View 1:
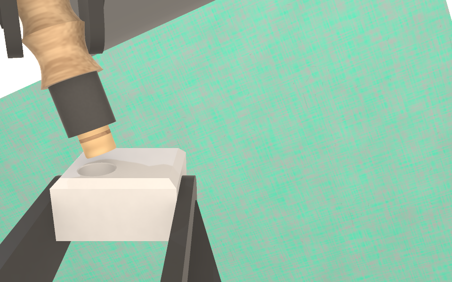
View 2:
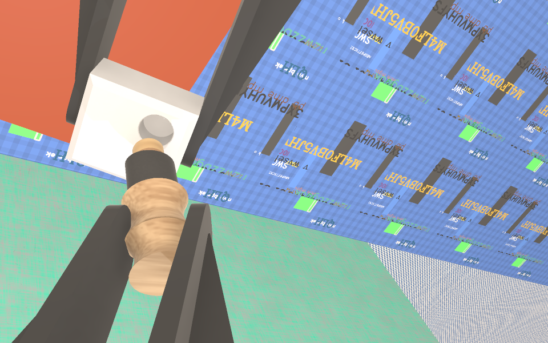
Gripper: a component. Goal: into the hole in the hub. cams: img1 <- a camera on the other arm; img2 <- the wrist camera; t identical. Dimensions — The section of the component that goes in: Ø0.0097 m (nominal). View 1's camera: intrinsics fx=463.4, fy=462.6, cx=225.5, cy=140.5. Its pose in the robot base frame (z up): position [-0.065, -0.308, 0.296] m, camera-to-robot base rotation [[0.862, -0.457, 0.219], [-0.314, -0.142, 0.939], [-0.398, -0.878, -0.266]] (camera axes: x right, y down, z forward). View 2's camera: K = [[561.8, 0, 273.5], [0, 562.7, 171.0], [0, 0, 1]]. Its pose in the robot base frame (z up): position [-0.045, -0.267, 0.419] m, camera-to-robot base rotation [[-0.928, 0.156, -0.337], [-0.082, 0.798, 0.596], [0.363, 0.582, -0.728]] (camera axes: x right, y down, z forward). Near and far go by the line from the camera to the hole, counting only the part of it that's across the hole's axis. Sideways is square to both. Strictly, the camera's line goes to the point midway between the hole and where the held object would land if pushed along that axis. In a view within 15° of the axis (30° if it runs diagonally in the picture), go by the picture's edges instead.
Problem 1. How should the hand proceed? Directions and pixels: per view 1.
Swing the component's tail end 16° to the right and 14° toward the viewer, pivoting on its tip. Shift the component 1.8 mm to the left and 5.1 mm toward the viewer. Then push it straight in.

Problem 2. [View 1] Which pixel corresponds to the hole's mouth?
[96, 169]

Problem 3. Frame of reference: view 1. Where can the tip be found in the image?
[101, 153]

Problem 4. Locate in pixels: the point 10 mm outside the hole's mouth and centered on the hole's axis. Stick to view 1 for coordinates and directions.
[94, 137]

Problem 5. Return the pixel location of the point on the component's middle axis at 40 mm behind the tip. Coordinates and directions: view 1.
[52, 27]

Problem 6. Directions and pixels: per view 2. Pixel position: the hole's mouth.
[155, 131]

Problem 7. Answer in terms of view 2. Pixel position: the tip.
[147, 149]

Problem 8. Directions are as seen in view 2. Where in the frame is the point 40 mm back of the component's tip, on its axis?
[161, 244]

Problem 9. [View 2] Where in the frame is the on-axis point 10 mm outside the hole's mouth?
[149, 144]

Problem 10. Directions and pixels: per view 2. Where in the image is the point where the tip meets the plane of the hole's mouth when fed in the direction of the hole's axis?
[149, 145]

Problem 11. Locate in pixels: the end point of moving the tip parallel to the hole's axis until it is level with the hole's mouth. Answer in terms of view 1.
[102, 162]
